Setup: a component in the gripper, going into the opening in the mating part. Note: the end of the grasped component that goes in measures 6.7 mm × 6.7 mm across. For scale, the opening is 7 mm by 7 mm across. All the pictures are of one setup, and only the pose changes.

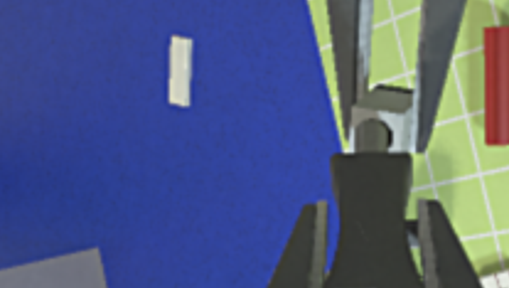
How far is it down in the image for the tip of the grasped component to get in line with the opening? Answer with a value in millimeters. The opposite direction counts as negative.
1.8
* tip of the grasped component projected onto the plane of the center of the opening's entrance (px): (374, 128)
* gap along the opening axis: 3.4 mm

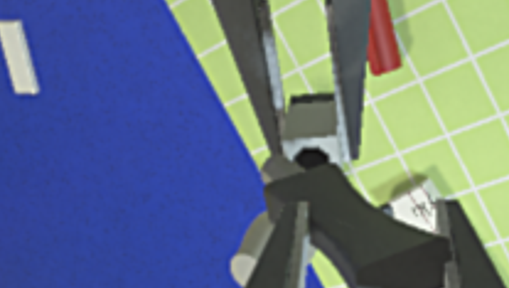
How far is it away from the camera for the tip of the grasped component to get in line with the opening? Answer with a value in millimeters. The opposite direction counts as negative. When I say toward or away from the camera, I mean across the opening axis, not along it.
-1.9
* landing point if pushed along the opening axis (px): (276, 165)
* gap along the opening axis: 1.7 mm

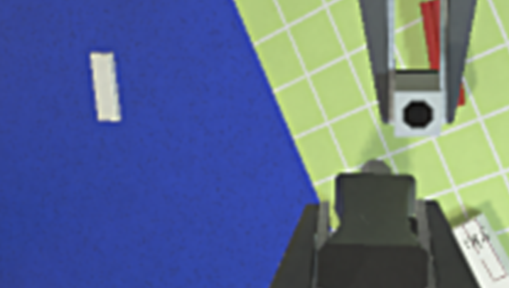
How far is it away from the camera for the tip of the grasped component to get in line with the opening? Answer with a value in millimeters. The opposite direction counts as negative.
-4.2
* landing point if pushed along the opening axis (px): (381, 128)
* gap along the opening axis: 29.8 mm
